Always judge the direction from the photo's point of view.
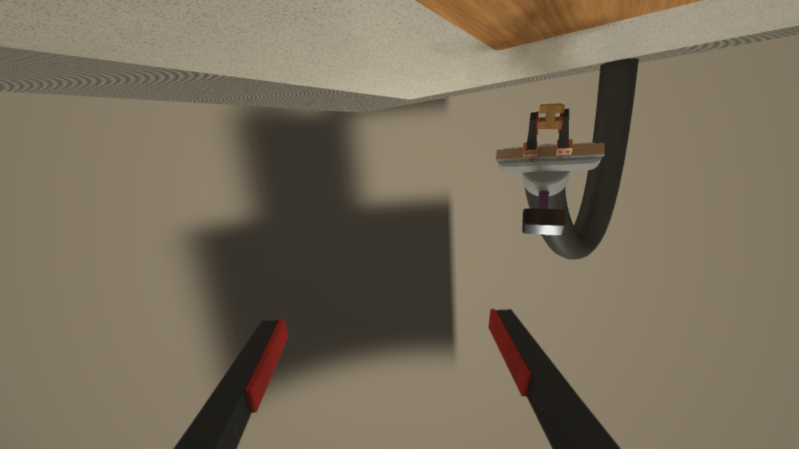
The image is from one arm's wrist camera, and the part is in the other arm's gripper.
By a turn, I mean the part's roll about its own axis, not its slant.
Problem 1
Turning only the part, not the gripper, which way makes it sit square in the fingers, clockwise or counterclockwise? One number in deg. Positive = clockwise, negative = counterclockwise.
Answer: -4
